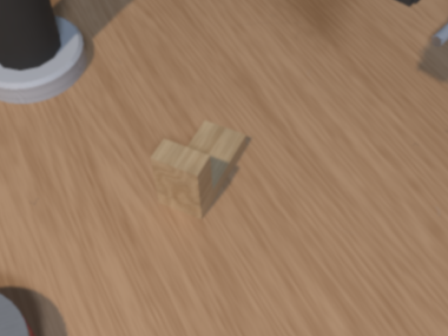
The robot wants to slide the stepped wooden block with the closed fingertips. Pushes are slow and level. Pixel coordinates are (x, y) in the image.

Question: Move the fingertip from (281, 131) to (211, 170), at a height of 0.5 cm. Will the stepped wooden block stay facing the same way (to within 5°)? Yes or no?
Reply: No
